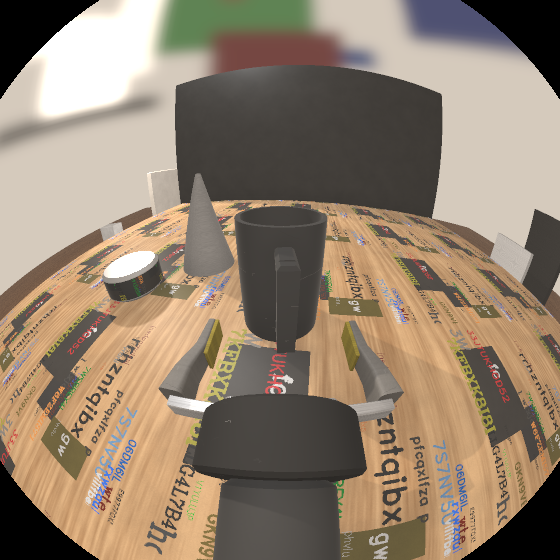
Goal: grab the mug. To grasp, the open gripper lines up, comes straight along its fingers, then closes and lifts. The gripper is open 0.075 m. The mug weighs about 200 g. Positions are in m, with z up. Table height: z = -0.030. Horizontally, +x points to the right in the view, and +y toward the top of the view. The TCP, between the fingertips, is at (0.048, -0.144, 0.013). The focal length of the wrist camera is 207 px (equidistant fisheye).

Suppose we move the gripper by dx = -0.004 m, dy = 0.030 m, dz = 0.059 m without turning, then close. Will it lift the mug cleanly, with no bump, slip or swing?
No.

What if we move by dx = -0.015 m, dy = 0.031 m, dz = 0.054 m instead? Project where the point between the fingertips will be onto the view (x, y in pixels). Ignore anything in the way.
(258, 225)

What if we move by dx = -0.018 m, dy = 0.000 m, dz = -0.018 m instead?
(254, 348)
